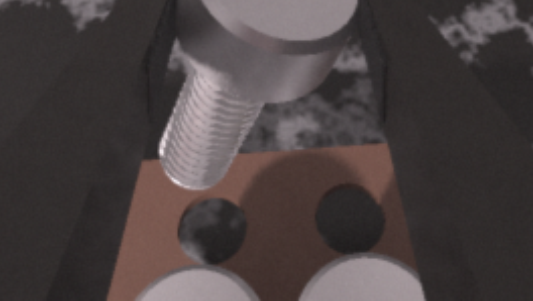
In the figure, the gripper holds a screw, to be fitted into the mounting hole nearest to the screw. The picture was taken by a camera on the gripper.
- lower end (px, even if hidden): x=194, y=155
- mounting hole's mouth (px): x=212, y=227
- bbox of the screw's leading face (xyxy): [161, 123, 226, 188]
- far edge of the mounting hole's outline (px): x=203, y=194
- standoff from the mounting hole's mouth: 37.7 mm
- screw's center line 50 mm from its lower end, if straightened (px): x=157, y=14
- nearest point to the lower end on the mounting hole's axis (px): x=192, y=152
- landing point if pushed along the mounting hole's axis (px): x=213, y=230
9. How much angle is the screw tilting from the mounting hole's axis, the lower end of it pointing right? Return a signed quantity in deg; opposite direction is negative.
-20
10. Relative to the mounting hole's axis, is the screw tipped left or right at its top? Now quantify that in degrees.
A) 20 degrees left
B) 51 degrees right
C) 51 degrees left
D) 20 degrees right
D
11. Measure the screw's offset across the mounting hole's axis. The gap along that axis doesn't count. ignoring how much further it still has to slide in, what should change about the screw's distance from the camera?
make it farther
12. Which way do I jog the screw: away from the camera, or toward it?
away
